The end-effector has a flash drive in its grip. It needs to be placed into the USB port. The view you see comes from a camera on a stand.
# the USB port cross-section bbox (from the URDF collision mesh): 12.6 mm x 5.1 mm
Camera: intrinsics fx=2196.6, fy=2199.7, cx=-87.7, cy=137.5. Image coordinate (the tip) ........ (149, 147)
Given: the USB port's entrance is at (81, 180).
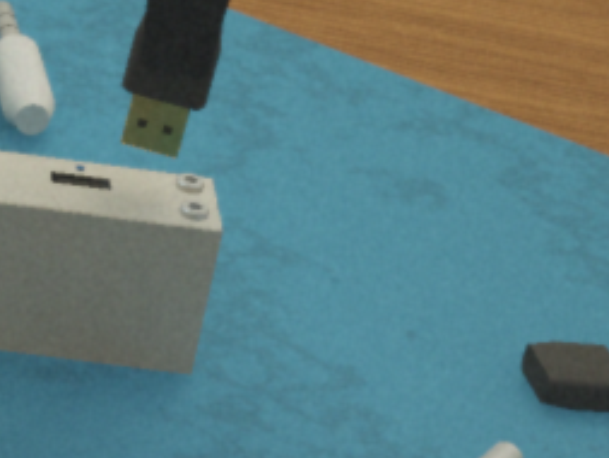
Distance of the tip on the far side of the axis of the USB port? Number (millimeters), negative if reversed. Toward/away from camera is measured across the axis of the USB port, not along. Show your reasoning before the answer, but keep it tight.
Tip at (149, 147), USB port at (81, 180)
Gap along the axis ≈ 9.3 mm
Pushed straight in, it lands at (141, 186)
Its miss has a component of 5.4 px away from the camera
Scale that way ≈ 2.19 px/mm
Offset = 5.4 / 2.19 = 2.5 mm
=> 2.5
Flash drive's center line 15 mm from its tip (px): (167, 81)
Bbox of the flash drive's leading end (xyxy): [119, 135, 179, 159]
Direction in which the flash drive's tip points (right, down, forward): [-0.19, 0.88, 0.43]
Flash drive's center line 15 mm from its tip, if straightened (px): (162, 81)
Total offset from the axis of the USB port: 12.7 mm
